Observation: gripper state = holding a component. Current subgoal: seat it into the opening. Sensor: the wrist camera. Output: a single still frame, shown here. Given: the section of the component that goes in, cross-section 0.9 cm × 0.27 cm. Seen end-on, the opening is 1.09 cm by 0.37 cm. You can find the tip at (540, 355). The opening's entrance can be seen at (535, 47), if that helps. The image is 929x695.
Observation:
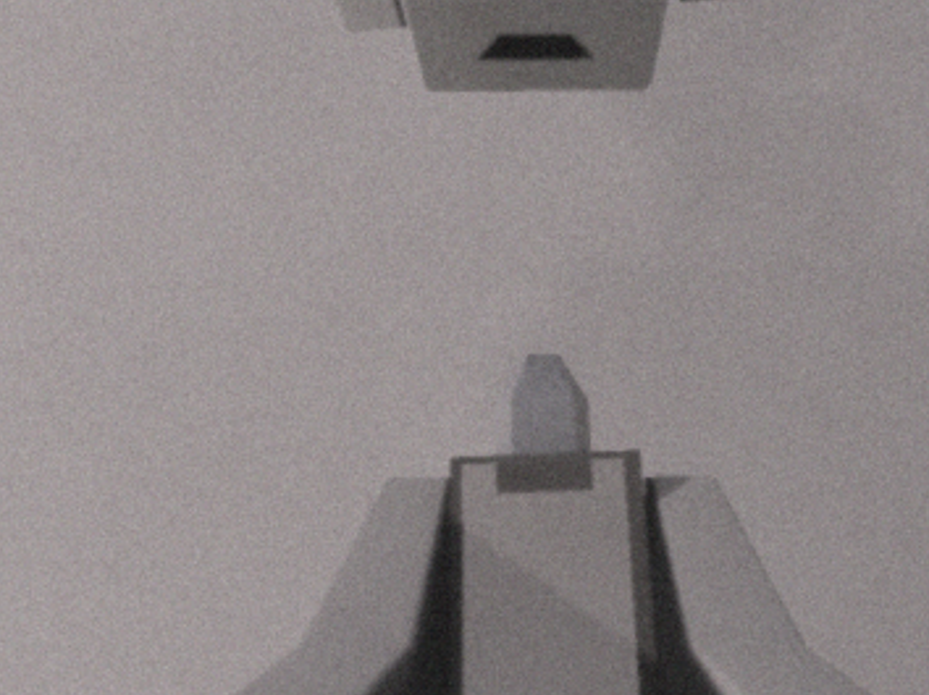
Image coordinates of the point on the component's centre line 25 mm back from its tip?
(550, 644)

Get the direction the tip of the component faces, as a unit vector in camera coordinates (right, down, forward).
[-0.04, -0.94, 0.35]

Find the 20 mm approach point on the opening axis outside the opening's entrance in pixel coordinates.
(534, 243)

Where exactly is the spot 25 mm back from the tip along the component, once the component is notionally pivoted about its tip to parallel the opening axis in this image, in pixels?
(540, 647)

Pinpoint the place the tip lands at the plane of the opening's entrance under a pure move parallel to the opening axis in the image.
(540, 127)

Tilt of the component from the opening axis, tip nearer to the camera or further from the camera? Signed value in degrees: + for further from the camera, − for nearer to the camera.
-5

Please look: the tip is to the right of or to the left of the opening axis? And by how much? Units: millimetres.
Right, 0.5 mm

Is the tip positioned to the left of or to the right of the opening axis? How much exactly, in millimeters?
Right, 0.5 mm

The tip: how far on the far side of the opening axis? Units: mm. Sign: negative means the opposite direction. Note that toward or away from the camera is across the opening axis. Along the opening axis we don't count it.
15.2

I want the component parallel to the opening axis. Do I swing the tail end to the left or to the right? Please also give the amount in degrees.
Left, 2°

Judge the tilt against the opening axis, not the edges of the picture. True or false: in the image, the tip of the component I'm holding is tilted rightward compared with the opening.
False
